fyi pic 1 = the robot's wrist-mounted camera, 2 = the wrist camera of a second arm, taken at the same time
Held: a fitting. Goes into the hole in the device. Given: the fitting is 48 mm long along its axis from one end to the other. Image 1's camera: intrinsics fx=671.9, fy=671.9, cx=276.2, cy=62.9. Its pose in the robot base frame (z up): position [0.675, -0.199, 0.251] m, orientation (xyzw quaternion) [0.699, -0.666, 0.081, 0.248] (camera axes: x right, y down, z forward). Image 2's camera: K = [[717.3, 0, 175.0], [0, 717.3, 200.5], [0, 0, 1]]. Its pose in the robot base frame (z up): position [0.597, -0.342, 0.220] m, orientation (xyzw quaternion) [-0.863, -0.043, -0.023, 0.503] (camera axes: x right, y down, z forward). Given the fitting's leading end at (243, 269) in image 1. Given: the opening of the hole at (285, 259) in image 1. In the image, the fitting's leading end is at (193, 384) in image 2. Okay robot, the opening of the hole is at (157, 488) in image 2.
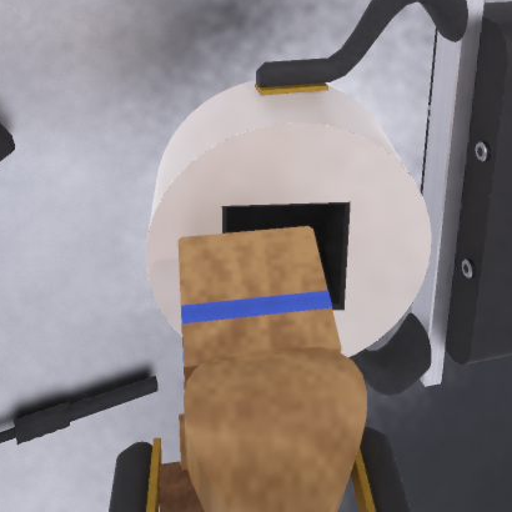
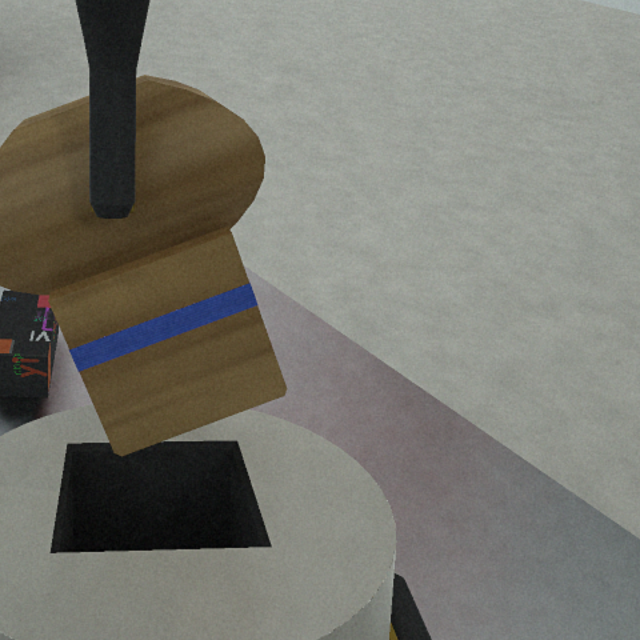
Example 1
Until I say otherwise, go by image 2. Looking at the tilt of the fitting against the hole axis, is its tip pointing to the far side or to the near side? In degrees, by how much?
far side, 6°
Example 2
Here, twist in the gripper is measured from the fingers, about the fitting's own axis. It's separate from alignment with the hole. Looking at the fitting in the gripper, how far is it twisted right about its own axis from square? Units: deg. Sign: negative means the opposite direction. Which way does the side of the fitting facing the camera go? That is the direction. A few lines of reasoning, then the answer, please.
Across its tip, its midline runs from (120, 411) to (266, 357)
Square in the fingers, that would run from (121, 412) to (266, 357)
So it's rolled about 1° left
So: -1
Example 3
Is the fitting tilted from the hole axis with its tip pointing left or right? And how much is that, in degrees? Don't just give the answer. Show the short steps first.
Tip at (193, 384)
30 mm back along its center line: (127, 215)
If it were straight, that would be at (198, 200)
The difference has a component of 70.1 px left
At about 6.57 px/mm, that's 70.1 / 6.57 = 10.7 mm
Its tail end leans asin(10.7 / 30) = 21° that way, so its tip points right
So: right, 21°
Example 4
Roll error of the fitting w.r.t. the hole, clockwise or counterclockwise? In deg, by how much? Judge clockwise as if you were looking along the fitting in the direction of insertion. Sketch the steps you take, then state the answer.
Across its tip, its midline runs from (120, 411) to (266, 357)
Matched to the hole, that would run from (120, 411) to (266, 357)
So it's rolled about 0°
So: 0°
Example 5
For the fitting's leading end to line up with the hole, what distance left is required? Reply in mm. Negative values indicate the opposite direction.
5.3
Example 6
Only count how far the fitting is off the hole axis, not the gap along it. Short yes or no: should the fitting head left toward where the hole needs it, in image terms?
Yes
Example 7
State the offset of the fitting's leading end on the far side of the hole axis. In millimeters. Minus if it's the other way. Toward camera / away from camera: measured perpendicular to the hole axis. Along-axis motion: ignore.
10.6
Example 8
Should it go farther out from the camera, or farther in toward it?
Farther in toward the camera, 10.6 mm.
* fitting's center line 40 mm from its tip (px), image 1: (272, 482)
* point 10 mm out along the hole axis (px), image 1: (290, 287)
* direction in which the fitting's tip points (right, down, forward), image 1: [-0.15, -0.62, 0.77]
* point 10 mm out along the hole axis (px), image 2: (158, 425)
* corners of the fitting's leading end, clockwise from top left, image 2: (120, 375), (252, 326), (284, 395), (121, 456)
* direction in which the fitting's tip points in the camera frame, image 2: [0.34, 0.91, 0.24]
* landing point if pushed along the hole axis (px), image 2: (192, 453)
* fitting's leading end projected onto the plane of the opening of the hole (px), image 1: (240, 237)
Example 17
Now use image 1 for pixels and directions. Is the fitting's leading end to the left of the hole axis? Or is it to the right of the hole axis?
left
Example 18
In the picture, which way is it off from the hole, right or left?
left
